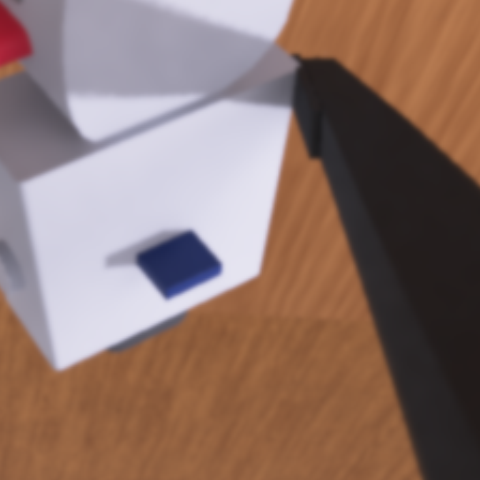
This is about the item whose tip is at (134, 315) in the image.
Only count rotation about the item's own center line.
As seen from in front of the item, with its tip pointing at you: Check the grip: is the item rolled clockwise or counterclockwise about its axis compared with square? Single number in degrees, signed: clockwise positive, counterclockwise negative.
30

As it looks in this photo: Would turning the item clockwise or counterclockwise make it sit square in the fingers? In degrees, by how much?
30° clockwise

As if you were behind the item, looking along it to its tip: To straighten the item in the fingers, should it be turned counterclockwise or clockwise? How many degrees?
30° clockwise

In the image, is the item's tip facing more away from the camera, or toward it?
away

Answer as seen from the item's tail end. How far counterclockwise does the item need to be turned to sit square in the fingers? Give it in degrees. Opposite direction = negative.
-30
